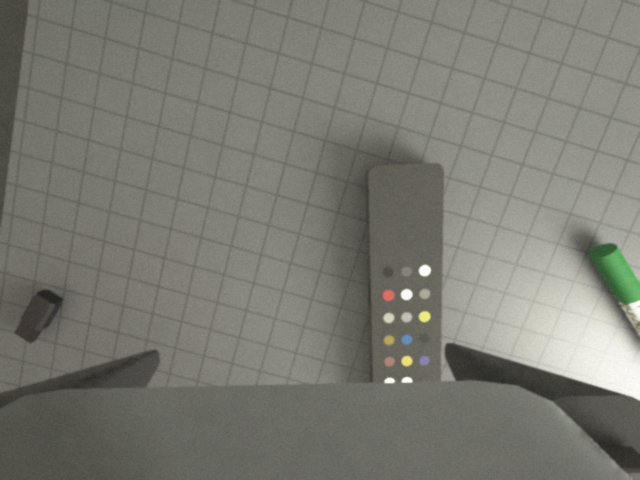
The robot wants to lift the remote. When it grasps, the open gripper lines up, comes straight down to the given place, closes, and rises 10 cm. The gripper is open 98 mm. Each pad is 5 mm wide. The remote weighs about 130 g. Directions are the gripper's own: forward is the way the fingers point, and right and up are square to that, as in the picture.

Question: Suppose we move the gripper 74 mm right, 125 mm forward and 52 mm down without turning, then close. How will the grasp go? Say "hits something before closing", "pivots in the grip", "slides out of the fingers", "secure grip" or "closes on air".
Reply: secure grip

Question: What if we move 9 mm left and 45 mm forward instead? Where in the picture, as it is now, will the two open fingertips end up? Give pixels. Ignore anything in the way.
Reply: (185, 309) and (394, 303)

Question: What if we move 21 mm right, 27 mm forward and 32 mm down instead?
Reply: (244, 392) and (470, 388)
